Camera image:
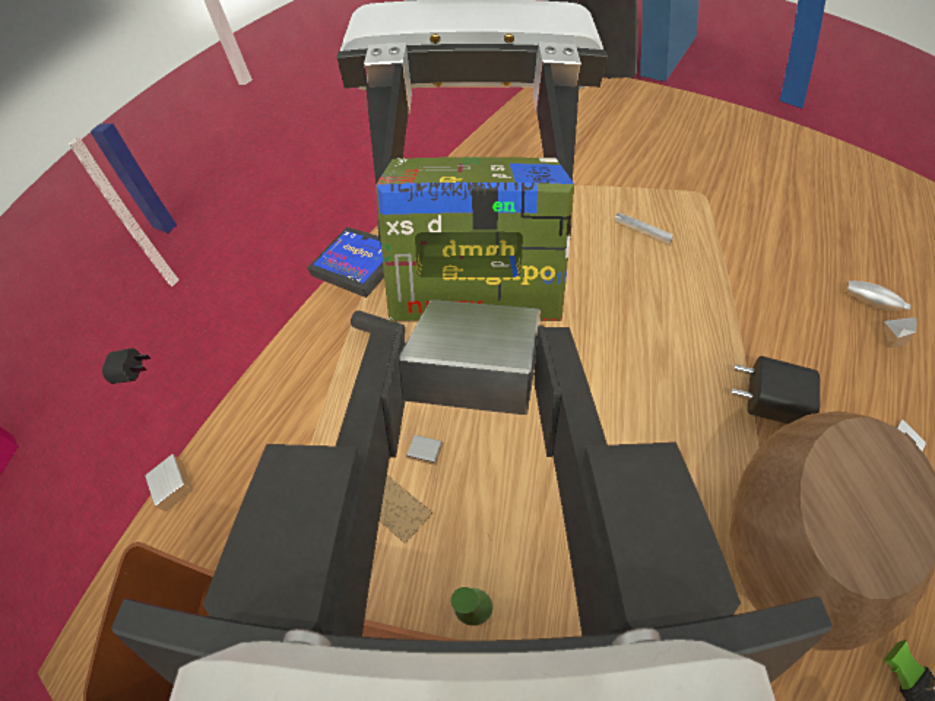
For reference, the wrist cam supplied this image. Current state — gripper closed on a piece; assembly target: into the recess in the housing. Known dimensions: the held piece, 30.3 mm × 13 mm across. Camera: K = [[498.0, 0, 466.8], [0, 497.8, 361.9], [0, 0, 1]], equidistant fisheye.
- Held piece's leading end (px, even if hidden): (484, 323)
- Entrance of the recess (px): (469, 255)
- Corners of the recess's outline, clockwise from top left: (414, 232), (523, 232), (521, 277), (417, 277)
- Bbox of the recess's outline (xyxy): [414, 232, 523, 277]
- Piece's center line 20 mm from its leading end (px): (471, 363)
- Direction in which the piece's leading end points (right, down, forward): [0.19, -0.54, 0.82]
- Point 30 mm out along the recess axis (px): (469, 302)
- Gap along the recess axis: 24 mm
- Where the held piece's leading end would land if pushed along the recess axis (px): (482, 284)

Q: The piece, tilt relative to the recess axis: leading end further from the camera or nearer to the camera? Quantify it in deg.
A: 3 deg further

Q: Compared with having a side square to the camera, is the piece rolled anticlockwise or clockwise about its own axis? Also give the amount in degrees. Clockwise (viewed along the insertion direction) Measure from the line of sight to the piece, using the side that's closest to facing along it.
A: 15 deg anticlockwise

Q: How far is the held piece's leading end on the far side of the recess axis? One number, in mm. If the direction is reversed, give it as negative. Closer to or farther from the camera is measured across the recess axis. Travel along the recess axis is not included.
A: 11

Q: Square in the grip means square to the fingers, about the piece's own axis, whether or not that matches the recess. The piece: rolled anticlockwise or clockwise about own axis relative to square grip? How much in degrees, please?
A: 0 deg

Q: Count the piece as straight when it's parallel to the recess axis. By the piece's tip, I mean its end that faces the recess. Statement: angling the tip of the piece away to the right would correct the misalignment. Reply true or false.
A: false
